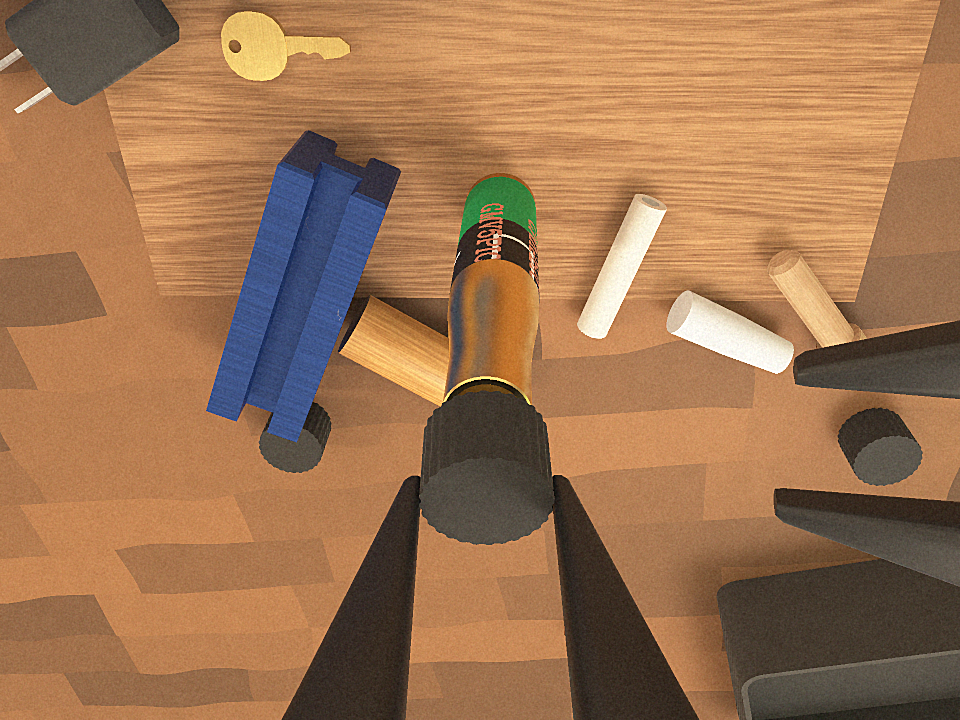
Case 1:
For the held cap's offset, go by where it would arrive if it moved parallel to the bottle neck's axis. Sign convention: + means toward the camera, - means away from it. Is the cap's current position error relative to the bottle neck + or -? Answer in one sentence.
The error is +.
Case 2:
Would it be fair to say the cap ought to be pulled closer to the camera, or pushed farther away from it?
pushed
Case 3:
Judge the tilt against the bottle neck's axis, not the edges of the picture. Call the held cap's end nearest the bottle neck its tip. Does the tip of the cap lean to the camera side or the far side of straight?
It leans to the camera side, by 7°.
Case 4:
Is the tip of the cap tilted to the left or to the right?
The tip is tilted to the left.
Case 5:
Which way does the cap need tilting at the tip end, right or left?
Right
